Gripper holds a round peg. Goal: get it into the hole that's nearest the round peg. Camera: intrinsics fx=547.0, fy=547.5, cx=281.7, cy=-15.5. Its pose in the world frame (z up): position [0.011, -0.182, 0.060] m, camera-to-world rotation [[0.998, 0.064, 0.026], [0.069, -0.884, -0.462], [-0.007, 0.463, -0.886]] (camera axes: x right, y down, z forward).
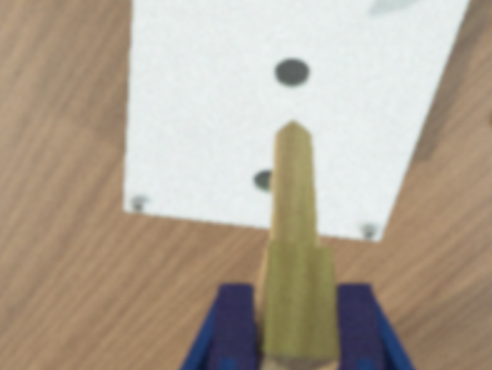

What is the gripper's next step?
It's lined up and straight, so slide it straight in.
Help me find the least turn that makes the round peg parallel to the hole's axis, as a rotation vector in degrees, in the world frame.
[0, 0, 0]
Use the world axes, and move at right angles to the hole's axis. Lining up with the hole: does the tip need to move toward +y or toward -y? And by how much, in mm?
-y, 0.2 mm
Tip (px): [293, 122]
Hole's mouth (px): [292, 73]
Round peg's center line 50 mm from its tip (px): [295, 293]
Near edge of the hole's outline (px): [292, 57]
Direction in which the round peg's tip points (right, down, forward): [0.01, -0.46, 0.89]
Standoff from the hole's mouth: 23.3 mm
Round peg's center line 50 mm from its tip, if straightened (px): [295, 293]
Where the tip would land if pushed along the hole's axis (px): [292, 72]
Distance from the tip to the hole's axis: 0.2 mm
